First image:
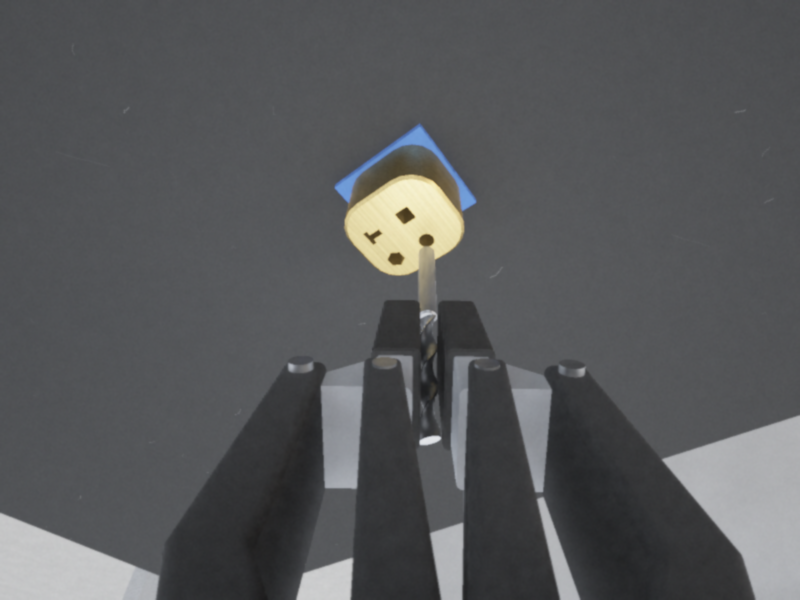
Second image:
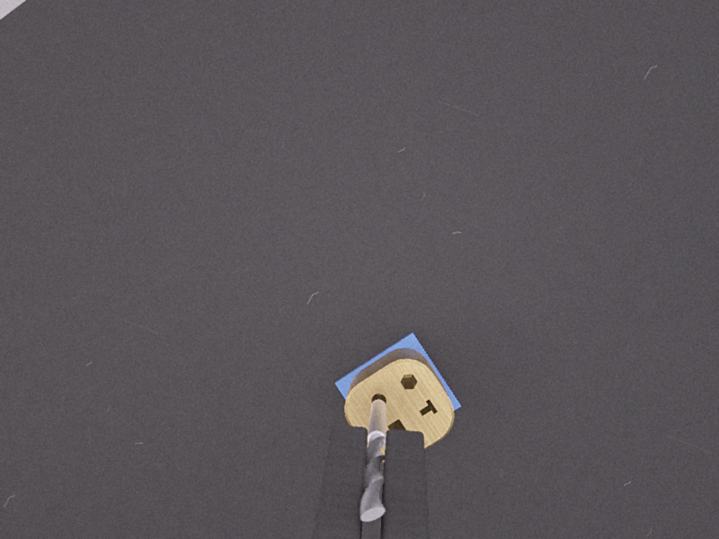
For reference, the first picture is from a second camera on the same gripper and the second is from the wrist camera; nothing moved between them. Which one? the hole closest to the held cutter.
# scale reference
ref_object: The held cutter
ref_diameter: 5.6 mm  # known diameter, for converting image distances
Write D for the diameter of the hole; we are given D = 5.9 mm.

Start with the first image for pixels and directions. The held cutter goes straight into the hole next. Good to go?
Yes. It's lined up and straight, so guide it straight in.

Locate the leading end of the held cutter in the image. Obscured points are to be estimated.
(426, 252)

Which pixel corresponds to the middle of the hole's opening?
(426, 240)

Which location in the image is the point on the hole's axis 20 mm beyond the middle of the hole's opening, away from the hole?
(427, 274)

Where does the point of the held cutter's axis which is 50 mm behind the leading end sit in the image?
(428, 356)

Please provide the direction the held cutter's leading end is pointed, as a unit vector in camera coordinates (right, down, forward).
[0.02, -0.64, 0.77]

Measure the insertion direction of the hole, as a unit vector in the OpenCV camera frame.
[0.02, -0.64, 0.77]

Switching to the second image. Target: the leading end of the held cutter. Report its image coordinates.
(378, 406)

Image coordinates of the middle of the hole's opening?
(378, 400)

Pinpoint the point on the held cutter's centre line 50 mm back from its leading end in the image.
(375, 461)

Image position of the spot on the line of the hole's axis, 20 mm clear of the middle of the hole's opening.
(378, 417)

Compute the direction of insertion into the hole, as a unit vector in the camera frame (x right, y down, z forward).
[0.07, -0.01, 1.00]

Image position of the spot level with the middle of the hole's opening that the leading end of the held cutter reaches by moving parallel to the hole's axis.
(378, 400)

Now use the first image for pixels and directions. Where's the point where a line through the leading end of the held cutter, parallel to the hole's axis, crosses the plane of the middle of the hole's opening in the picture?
(426, 240)
